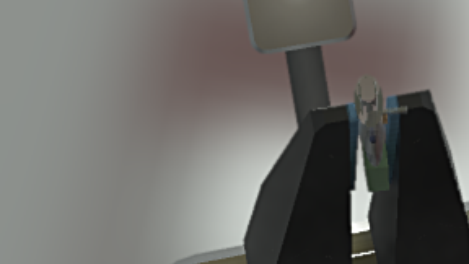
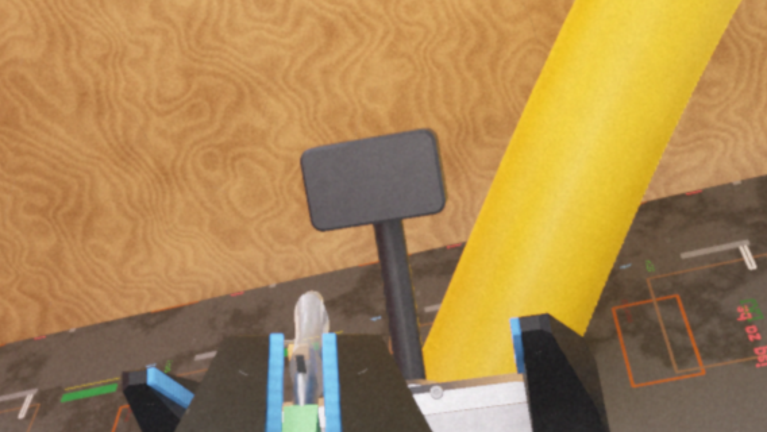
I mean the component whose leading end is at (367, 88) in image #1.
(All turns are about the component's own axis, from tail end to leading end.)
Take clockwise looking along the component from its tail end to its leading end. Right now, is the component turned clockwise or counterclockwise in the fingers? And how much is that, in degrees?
Counterclockwise, 6°
